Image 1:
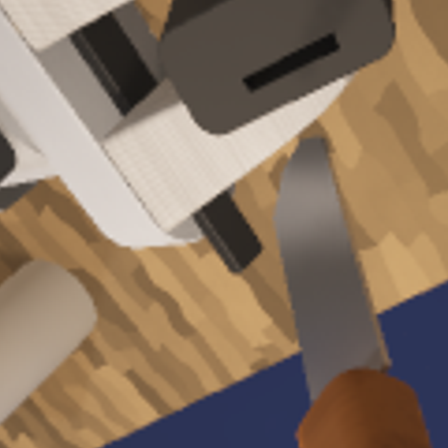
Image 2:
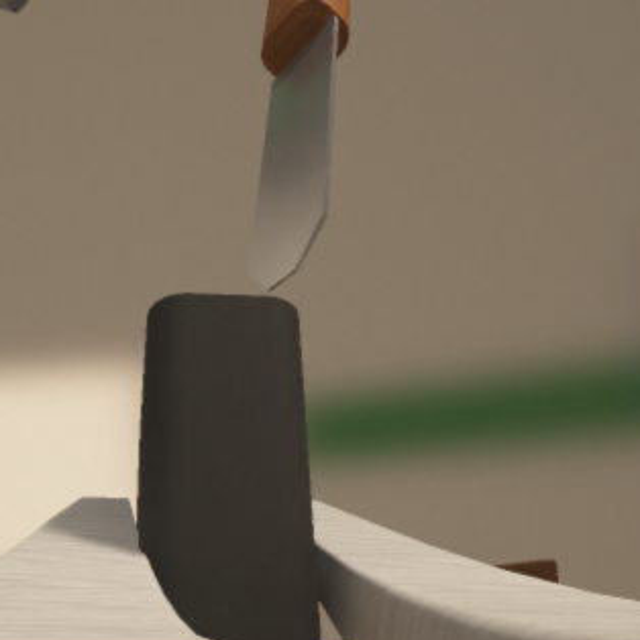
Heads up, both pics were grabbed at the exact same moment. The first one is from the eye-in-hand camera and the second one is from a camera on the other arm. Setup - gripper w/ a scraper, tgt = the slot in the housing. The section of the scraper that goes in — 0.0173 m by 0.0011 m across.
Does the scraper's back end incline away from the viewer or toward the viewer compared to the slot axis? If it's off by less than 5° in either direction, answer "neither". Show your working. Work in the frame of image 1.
Tip at [292, 155]
50 mm back along its center line: [335, 331]
If it were straight, that would be at [281, 311]
The difference has a component of 15.2 px away from the viewer
At about 5.84 px/mm, that's 15.2 / 5.84 = 2.6 mm
Its back end leans asin(2.6 / 50) = 3° that way, so its tip points toward the viewer
Answer: neither
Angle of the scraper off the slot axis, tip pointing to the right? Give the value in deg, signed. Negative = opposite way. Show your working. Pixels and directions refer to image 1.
Tip at [292, 155]
50 mm back along its center line: [335, 331]
If it were straight, that would be at [281, 311]
The difference has a component of 56.9 px to the right
At about 6.71 px/mm, that's 56.9 / 6.71 = 8.5 mm
Its back end leans asin(8.5 / 50) = 10° that way, so its tip points to the left
Answer: -10
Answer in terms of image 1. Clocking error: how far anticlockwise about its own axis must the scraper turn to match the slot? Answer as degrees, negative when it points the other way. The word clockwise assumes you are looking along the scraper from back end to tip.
-33
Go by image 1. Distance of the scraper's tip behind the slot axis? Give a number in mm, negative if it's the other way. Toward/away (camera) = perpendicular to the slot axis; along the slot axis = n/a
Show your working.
Image 1: tip at [292, 155], slot at [290, 63]
Image 2: tip at [282, 280], slot at [231, 384]
Let g be the gap along the axis, d the offset away from image 1's camera, and s the offset to the right in image 1
s ≈ 1.7 mm
In image 1 it looks 14.2 mm out along the axis: 0.35 g + 0.94 d - 0.01 s = 14.2
In image 2 it looks 16.3 mm out along the axis: 0.85 g + 0.22 d - 0.48 s = 16.3
Solving: g = 18.0 mm, d = 8.4 mm
Answer: 8.4
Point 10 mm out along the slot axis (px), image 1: [288, 86]
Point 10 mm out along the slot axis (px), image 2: [230, 331]
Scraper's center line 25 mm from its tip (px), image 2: [291, 181]
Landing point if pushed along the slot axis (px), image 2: [287, 375]
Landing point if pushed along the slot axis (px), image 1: [296, 112]
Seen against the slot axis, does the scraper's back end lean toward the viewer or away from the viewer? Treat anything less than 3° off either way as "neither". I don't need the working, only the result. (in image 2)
Away
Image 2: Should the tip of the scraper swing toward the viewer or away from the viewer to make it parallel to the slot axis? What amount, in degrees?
Away, 8°
